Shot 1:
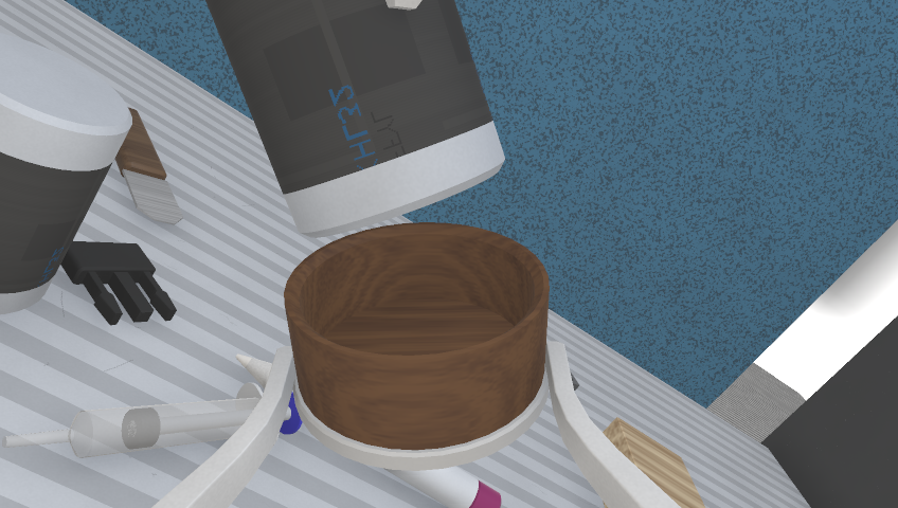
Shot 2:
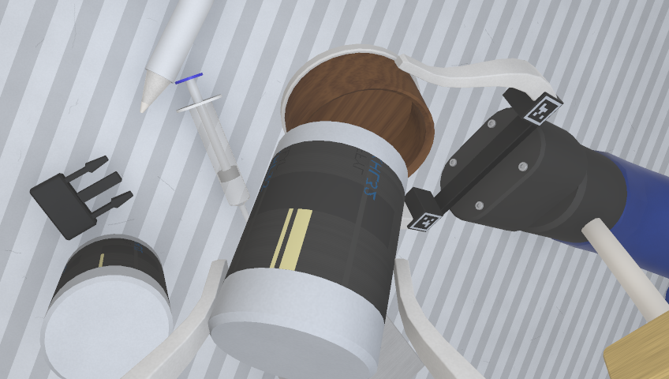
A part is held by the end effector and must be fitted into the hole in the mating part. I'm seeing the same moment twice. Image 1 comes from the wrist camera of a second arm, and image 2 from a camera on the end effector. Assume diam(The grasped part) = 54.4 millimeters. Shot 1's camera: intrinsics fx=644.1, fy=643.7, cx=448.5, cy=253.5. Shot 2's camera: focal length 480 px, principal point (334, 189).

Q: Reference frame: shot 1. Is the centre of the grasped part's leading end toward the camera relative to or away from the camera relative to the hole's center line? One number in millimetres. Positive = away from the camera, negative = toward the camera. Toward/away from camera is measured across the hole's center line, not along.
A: 13.6
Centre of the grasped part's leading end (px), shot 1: (404, 200)
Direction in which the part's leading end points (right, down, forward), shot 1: [0.32, 0.92, 0.20]
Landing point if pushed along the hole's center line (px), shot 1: (407, 253)
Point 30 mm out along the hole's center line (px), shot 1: (410, 162)
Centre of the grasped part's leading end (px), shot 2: (341, 166)
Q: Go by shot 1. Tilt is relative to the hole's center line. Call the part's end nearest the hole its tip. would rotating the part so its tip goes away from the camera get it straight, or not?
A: yes
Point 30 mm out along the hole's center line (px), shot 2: (380, 197)
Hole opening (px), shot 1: (417, 278)
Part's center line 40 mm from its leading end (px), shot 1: (348, 43)
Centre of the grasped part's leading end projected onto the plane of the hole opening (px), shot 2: (334, 143)
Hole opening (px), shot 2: (363, 147)
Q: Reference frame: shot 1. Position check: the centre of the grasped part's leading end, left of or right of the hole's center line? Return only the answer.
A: Left
